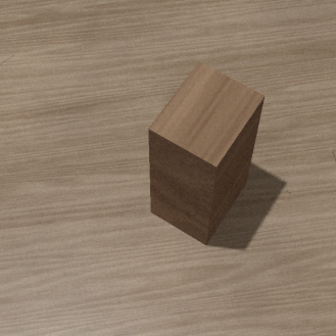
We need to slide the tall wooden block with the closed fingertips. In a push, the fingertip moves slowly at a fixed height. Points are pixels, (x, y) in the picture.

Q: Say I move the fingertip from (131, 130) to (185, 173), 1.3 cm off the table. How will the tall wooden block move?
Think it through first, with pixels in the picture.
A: In the picture, it goes mostly right.
The center of mass is at (202, 159). Projected to the push's height, it's at (200, 186).
The push's line passes through the center of mass.
Pushing right, through the center of mass, slides it with almost no turn.
Answer: It slides along with almost no turn.
